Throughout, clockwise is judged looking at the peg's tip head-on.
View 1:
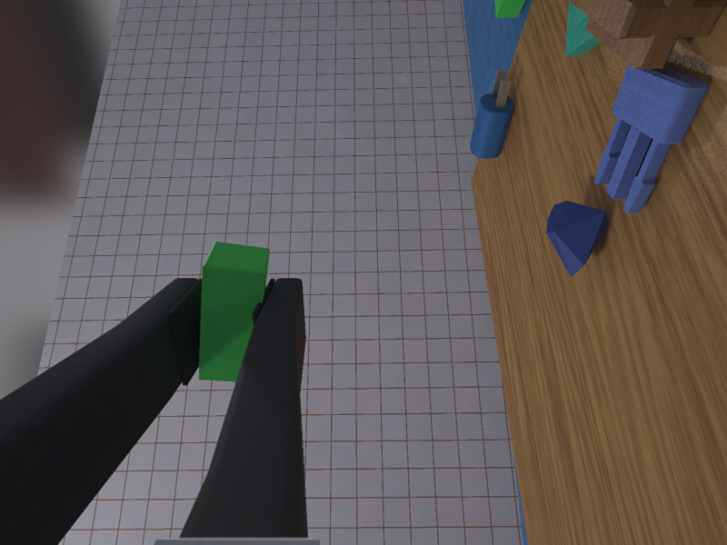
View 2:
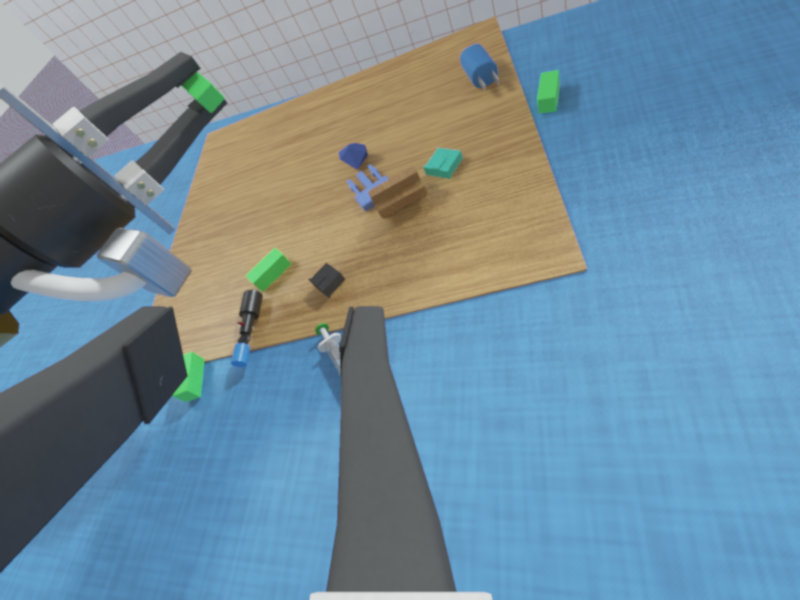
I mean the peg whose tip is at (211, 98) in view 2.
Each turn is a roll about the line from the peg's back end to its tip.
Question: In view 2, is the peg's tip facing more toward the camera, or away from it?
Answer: toward
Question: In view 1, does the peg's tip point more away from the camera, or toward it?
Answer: toward
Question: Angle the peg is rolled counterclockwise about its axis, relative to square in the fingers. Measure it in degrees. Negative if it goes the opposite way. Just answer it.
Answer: 7.8
